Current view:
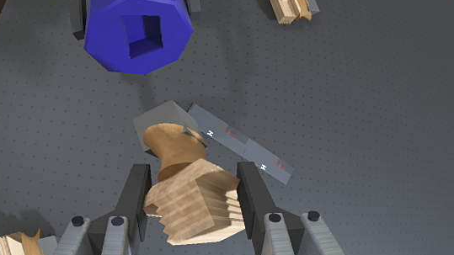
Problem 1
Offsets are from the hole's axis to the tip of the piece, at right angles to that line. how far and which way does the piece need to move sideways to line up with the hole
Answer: 6.3 mm left
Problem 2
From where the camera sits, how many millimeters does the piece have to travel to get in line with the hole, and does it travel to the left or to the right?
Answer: 6.3 mm, to the left
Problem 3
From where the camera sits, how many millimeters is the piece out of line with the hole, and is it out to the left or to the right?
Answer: 6.3 mm, to the right
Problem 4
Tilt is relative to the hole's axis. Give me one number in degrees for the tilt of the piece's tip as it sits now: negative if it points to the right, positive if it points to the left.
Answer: +12°
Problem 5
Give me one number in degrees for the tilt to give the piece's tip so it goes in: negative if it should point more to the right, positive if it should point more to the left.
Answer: -12°
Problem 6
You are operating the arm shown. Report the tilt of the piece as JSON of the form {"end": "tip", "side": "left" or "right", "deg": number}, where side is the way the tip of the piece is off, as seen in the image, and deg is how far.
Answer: {"end": "tip", "side": "left", "deg": 12}
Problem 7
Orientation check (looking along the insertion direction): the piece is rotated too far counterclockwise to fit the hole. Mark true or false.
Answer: True
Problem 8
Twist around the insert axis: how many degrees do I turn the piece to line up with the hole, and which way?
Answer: 26°, clockwise
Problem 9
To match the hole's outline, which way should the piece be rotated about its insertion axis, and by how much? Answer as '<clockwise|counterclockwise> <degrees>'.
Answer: clockwise 26
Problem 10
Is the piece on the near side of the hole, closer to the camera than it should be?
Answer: No
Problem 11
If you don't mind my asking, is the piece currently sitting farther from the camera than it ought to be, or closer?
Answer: farther
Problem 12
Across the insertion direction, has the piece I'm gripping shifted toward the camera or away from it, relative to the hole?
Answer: It has shifted away from the camera.
